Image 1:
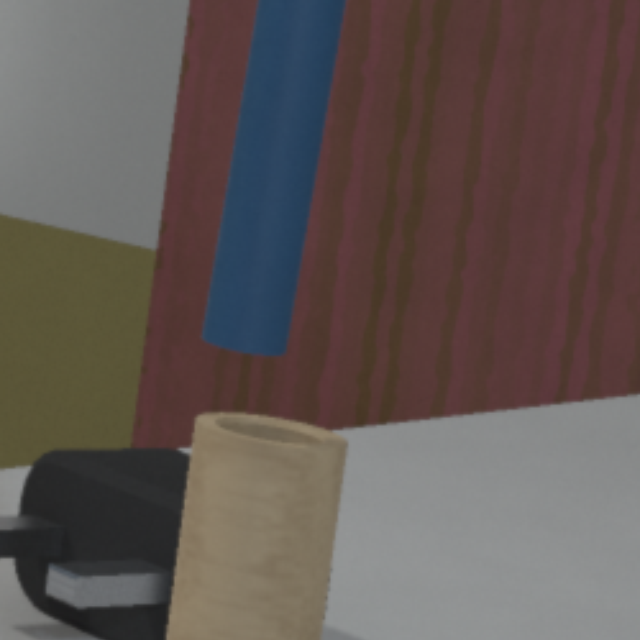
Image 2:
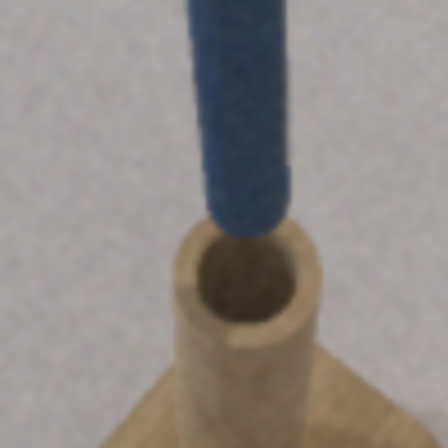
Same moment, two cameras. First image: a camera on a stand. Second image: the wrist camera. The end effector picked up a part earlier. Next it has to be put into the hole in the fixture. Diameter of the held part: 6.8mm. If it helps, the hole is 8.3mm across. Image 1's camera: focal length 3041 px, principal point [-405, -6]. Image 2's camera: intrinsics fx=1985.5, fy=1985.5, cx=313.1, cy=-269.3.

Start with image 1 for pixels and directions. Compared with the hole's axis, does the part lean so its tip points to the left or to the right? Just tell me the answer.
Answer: left
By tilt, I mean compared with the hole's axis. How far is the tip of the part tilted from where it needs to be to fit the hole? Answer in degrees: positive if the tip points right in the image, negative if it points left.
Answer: -2°
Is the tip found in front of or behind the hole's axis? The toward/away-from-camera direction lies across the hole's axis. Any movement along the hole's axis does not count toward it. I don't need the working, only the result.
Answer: in front
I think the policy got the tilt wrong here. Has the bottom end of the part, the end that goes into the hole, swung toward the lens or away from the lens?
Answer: away
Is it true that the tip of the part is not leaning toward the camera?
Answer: Yes
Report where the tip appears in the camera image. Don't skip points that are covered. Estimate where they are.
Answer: [243, 344]
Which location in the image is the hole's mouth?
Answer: [271, 430]
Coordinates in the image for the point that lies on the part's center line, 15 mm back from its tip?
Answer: [274, 163]
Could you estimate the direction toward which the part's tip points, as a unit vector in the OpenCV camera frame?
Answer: [-0.14, 0.98, 0.10]
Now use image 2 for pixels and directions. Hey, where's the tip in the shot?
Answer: [248, 198]
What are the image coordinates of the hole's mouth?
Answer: [247, 274]
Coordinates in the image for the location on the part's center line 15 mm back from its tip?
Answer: [242, 110]
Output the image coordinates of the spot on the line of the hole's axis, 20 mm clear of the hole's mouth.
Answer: [250, 159]
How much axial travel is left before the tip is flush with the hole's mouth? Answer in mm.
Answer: 6.8 mm
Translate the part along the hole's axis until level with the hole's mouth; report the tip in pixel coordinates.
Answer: [246, 235]
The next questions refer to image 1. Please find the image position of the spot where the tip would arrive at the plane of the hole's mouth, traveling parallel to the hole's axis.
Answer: [232, 427]
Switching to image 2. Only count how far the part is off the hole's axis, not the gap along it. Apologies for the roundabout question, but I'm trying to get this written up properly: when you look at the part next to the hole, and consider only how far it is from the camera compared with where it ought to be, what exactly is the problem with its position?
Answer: It's too far from the camera
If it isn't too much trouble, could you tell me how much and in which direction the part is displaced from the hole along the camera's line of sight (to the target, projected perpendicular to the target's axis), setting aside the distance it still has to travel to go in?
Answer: 3.4 mm away from the camera
